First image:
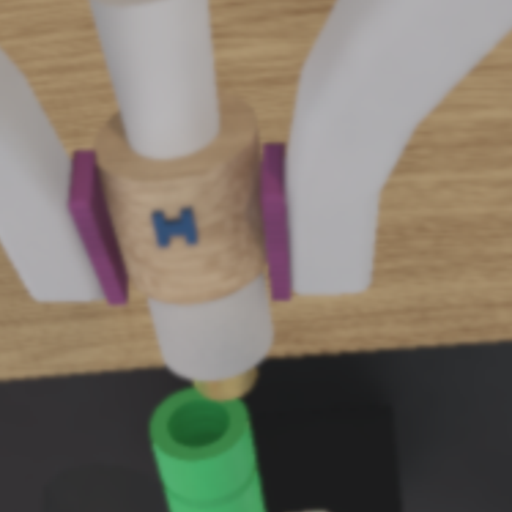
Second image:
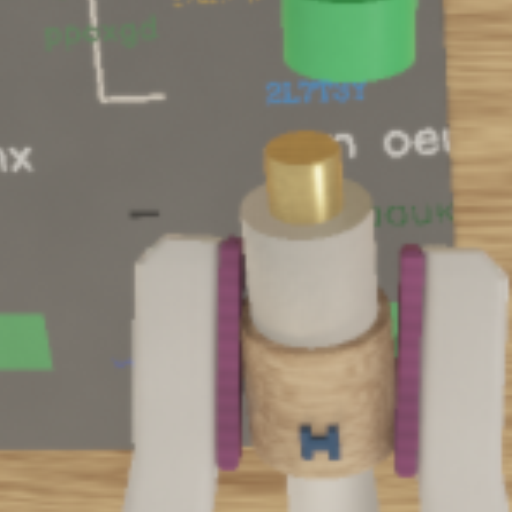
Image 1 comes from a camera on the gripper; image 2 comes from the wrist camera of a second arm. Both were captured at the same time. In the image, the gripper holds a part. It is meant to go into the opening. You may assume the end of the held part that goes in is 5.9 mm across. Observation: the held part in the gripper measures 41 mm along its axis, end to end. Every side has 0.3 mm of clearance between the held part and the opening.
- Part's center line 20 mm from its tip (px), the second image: (319, 359)
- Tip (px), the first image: (225, 378)
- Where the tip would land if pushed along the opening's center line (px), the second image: (299, 61)
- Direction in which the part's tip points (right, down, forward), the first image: [0.02, 0.64, 0.77]

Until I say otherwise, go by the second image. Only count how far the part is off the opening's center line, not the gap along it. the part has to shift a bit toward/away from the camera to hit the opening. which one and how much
away, 1.0 mm
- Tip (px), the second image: (302, 147)
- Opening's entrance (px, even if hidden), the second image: (349, 54)
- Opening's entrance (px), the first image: (198, 422)
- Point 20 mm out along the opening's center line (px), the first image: (167, 270)
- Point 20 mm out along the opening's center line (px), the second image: (353, 278)
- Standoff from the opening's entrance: 7.3 mm
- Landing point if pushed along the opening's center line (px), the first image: (234, 429)

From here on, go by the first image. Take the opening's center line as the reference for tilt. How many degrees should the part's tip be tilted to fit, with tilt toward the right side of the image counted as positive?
-2°

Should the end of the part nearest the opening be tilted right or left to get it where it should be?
left

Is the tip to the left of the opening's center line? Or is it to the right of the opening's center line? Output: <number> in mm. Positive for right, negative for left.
3.4
